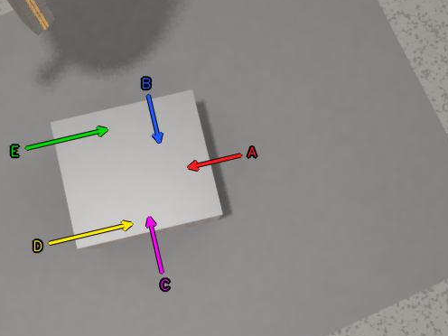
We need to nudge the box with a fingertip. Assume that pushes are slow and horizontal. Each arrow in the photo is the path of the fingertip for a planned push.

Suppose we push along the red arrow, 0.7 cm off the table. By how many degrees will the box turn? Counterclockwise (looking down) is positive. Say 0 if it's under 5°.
0
